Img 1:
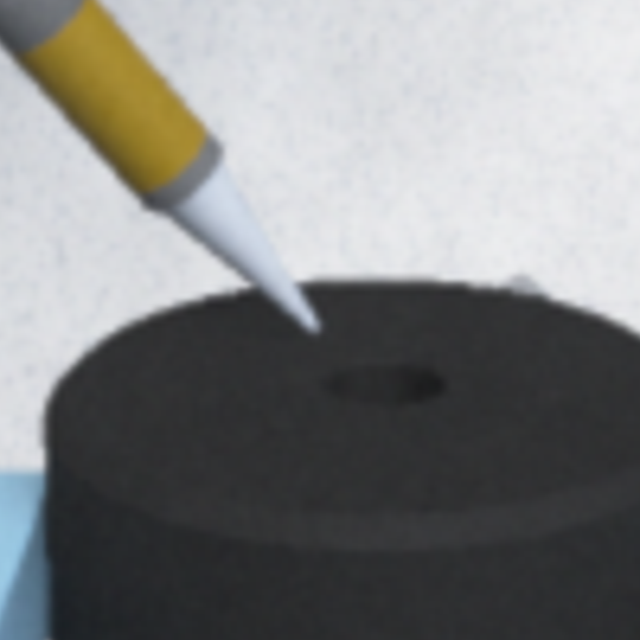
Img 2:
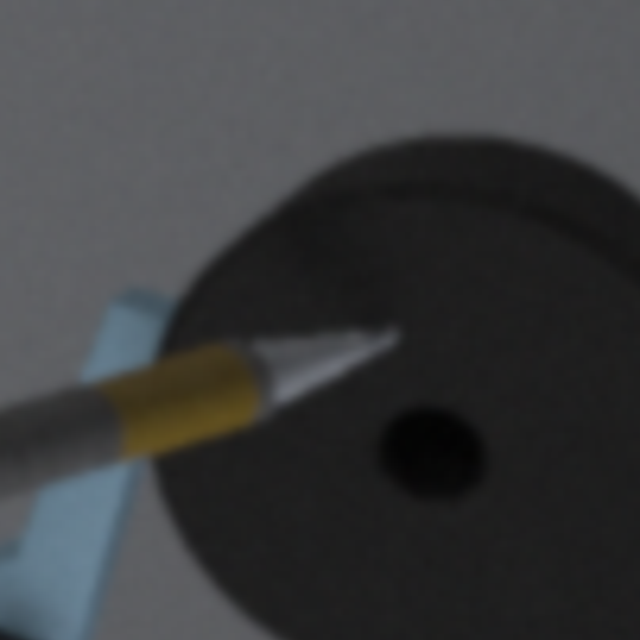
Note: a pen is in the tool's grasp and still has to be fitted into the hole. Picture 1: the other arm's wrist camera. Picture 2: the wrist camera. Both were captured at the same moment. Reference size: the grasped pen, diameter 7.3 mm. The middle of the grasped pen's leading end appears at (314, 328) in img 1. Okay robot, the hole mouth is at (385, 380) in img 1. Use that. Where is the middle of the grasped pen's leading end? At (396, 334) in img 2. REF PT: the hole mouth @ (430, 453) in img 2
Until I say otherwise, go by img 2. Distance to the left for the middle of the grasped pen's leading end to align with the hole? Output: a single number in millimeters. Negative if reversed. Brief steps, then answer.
Leading end at (396, 334), hole at (430, 453)
Gap along the axis ≈ 0.4 mm
Pushed straight in, it lands at (396, 333)
Its miss has a component of 39.6 px to the left
Scale that way ≈ 12.69 px/mm
Offset = 39.6 / 12.69 = 3.1 mm
Answer: -3.1
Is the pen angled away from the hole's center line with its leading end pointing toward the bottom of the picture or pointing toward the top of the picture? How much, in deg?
9° up
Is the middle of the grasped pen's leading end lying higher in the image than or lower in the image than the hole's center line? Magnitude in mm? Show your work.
Leading end at (396, 334), hole at (430, 453)
Gap along the axis ≈ 0.4 mm
Pushed straight in, it lands at (396, 333)
Its miss has a component of 115.3 px toward the top of the picture
Scale that way ≈ 10.87 px/mm
Offset = 115.3 / 10.87 = 10.6 mm
Answer: 10.6 mm higher
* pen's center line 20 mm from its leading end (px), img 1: (160, 150)
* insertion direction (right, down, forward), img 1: [-0.01, 0.98, 0.19]
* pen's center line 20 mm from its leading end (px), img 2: (220, 387)
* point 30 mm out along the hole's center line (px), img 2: (396, 540)
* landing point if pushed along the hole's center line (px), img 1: (314, 333)
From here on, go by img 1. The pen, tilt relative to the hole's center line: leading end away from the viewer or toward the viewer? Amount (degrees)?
20° away
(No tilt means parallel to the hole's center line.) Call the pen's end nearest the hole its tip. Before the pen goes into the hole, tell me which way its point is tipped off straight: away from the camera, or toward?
Away
